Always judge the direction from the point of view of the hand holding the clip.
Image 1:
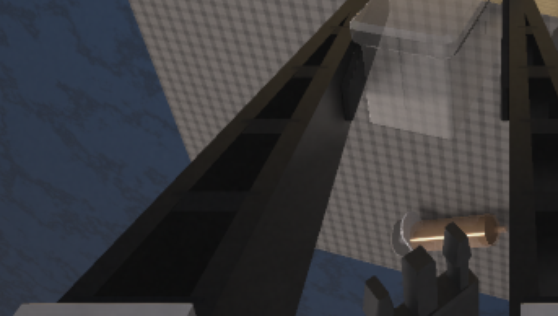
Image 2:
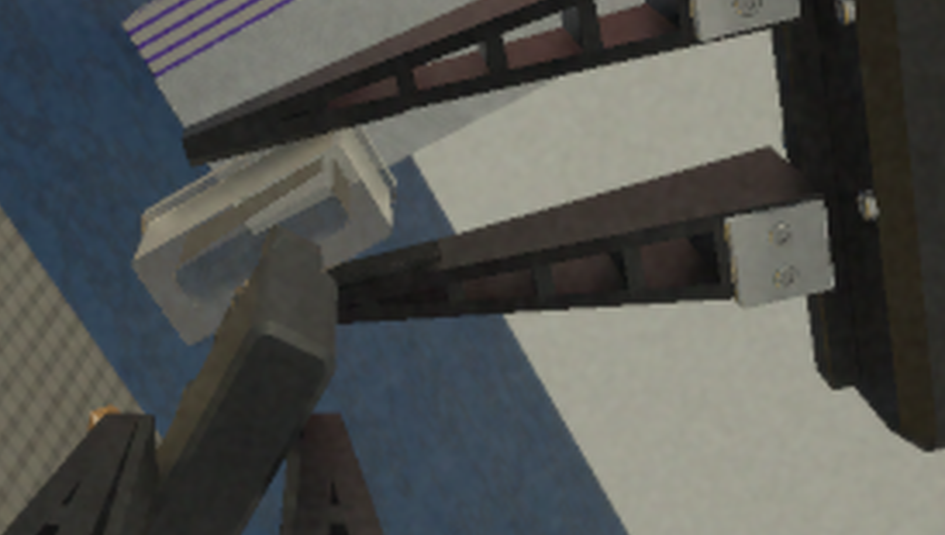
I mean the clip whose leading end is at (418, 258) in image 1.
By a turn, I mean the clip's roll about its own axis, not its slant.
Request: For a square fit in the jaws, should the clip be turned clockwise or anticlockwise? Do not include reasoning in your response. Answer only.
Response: anticlockwise
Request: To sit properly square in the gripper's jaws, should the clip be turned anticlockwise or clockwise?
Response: anticlockwise
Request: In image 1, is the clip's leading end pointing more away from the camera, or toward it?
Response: toward
